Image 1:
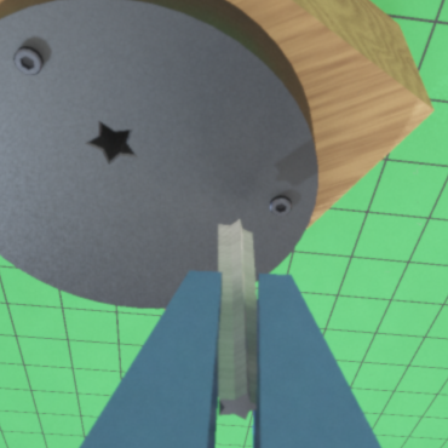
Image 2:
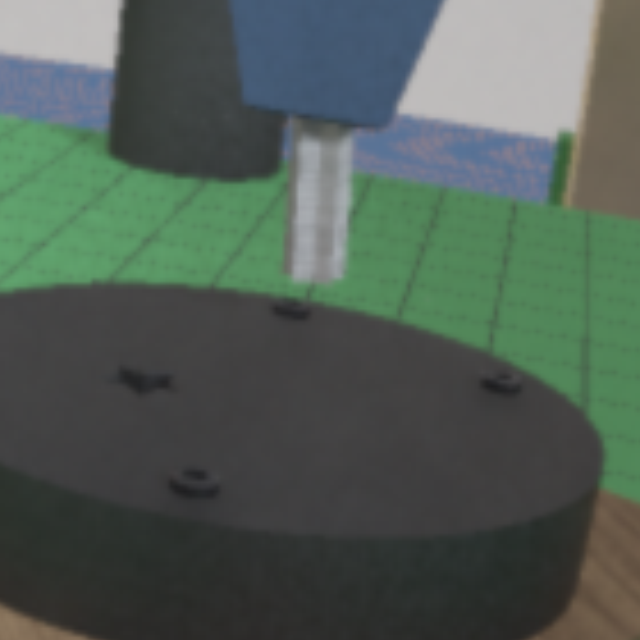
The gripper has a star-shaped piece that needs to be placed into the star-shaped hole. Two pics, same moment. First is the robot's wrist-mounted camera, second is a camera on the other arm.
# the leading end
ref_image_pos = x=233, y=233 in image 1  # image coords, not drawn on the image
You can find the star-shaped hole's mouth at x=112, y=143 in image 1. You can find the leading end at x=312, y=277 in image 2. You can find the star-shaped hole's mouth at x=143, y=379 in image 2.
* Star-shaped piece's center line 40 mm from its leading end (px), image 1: x=238, y=392
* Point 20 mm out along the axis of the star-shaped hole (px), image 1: x=93, y=209
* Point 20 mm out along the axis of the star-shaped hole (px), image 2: x=165, y=200
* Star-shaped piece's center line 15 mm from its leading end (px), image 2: x=320, y=151
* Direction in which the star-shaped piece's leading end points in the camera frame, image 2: [-0.01, 0.96, 0.28]
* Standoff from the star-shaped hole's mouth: 7.5 mm
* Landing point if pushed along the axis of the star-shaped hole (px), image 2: x=303, y=338
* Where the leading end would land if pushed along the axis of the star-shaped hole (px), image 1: x=234, y=209

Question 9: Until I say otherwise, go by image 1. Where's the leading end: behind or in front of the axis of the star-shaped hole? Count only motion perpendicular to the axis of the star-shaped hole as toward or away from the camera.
Behind

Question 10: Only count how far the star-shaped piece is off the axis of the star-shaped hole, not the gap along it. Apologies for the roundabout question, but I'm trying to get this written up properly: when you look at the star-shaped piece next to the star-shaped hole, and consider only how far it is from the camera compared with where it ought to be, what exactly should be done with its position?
Move it closer to the camera

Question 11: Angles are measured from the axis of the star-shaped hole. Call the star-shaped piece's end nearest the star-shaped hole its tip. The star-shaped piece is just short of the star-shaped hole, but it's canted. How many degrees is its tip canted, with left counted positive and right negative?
+2°

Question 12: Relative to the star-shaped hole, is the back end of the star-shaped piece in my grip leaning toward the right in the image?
Yes

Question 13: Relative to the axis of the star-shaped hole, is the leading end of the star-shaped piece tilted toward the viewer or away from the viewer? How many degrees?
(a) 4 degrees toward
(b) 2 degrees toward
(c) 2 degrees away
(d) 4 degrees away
d
